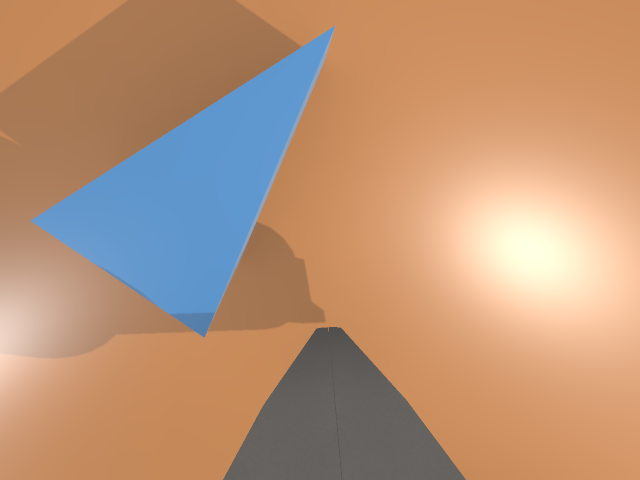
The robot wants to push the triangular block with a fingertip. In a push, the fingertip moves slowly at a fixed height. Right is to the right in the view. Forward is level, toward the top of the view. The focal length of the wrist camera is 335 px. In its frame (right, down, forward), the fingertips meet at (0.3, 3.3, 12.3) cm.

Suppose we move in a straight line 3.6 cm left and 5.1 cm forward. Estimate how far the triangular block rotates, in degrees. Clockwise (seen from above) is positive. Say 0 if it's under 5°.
34

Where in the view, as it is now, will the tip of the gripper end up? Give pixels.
(213, 194)

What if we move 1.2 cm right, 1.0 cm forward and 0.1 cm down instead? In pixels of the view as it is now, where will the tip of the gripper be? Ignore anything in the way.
(363, 306)
